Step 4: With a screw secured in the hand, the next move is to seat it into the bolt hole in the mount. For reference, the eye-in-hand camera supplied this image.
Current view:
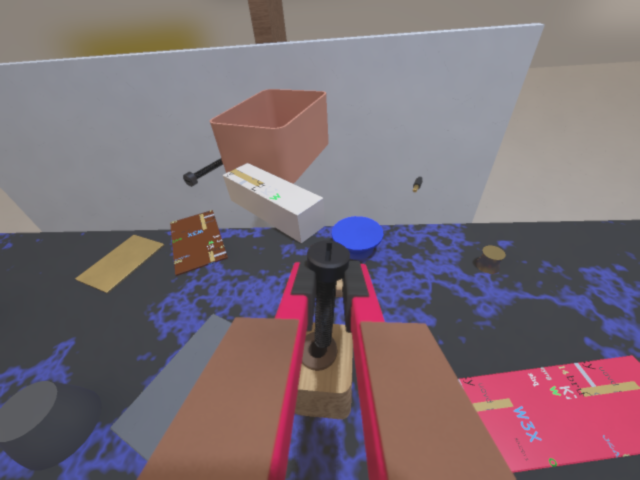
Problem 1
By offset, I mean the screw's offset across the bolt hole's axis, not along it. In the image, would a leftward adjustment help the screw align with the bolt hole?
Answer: Yes
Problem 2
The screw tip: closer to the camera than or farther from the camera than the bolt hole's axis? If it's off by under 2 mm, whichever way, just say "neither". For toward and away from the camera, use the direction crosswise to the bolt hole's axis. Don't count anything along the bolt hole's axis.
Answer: farther
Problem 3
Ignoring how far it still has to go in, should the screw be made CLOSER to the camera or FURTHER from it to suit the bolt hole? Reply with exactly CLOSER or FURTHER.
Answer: CLOSER
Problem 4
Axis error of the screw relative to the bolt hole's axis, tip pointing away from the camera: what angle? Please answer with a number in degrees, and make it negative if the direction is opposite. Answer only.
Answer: -5.1
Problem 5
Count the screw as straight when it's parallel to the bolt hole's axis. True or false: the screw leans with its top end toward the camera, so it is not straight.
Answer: False
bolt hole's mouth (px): (317, 348)
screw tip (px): (322, 341)
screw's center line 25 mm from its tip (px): (324, 312)
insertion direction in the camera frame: [0.07, 0.74, 0.67]
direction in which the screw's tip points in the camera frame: [-0.03, 0.81, 0.59]
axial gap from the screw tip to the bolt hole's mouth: 0.8 mm
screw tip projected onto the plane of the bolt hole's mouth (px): (322, 341)
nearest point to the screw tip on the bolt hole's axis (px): (317, 347)
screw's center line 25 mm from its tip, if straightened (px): (319, 316)
